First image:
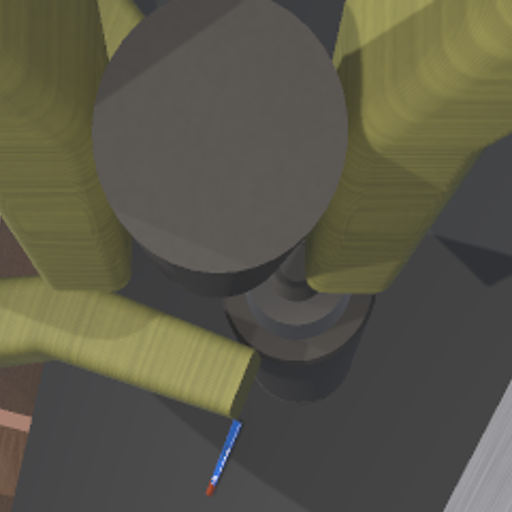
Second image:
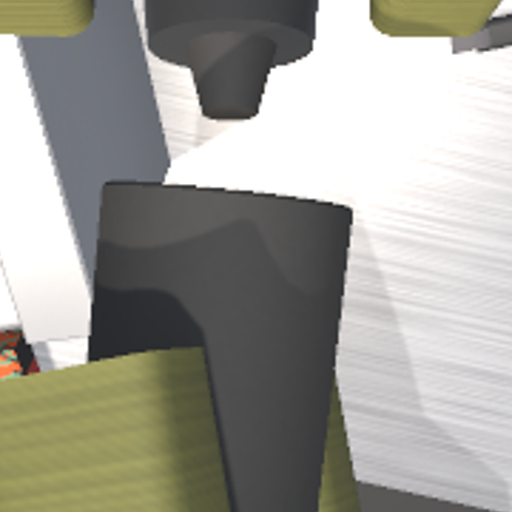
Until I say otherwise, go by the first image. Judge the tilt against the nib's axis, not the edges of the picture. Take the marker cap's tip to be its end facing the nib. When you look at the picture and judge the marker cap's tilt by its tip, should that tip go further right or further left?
The tip should go further right.
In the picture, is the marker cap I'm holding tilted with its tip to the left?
Yes
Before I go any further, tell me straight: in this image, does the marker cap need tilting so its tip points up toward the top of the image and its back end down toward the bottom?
No
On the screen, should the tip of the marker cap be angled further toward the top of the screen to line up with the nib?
No
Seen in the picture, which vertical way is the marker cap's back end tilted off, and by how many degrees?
Down, 8°
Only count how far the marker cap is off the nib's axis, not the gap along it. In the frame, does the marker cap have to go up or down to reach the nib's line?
It has to go down in the frame.
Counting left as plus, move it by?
-9.6 mm
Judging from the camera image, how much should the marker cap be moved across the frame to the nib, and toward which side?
9.6 mm toward the right
